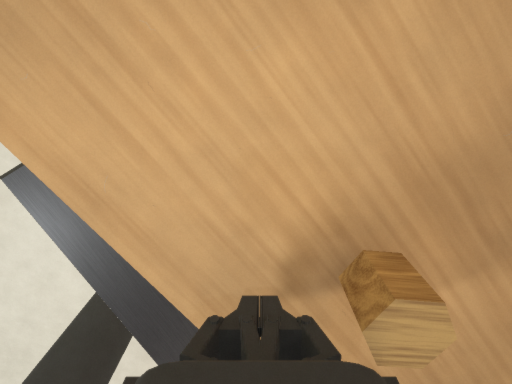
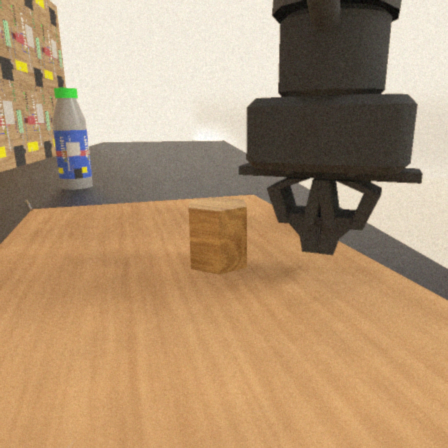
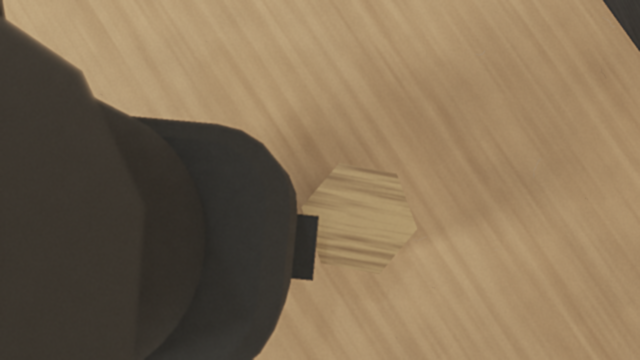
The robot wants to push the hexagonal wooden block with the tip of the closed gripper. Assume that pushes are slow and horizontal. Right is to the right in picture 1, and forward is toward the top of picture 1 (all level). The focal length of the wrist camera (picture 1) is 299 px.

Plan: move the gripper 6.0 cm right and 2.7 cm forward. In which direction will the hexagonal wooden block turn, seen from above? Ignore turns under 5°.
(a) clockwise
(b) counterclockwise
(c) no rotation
a

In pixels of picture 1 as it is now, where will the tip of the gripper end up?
(377, 270)

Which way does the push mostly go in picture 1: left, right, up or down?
right

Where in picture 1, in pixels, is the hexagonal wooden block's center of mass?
(390, 304)

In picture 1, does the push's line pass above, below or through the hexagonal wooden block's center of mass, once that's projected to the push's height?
Above it

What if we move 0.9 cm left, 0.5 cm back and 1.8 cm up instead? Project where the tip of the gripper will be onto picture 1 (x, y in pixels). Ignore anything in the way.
(242, 346)

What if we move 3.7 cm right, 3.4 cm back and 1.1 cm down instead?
(319, 346)

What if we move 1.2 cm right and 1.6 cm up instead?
(284, 336)

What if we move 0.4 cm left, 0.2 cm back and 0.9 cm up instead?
(252, 328)
